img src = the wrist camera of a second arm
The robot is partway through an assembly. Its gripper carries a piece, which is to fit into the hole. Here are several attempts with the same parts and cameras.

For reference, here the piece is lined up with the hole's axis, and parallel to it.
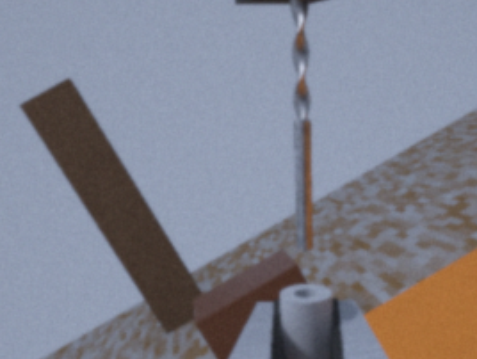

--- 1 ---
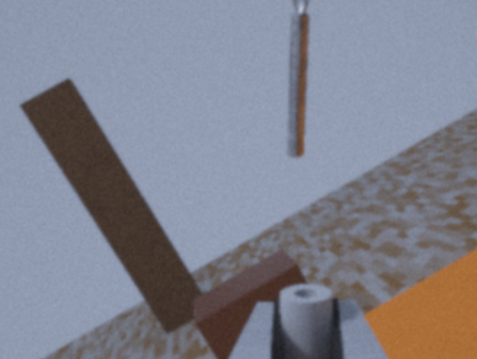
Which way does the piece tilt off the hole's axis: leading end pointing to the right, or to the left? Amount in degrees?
Left, 3°
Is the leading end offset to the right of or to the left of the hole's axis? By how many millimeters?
Left, 1.4 mm
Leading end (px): [295, 155]
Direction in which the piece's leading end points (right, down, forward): [-0.02, 0.92, 0.40]

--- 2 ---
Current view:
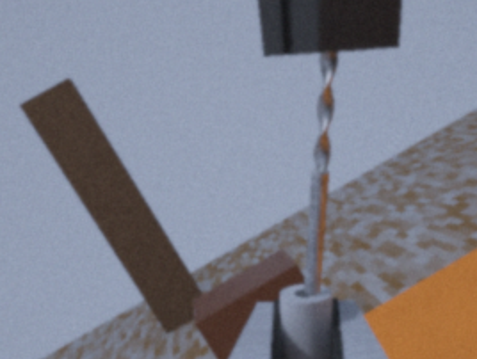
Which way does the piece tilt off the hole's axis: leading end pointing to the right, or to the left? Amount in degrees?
Left, 5°
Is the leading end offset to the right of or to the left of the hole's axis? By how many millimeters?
Right, 1.2 mm
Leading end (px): [311, 292]
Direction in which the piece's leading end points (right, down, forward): [-0.05, 0.92, 0.38]

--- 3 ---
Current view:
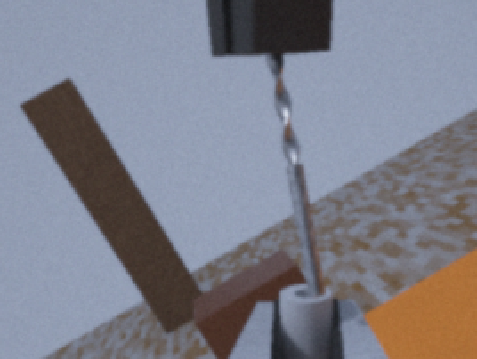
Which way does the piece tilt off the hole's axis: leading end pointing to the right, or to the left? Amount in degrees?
Right, 9°
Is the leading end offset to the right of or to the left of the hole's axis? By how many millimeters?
Right, 2.3 mm
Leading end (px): [317, 296]
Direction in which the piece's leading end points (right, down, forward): [0.18, 0.98, 0.08]
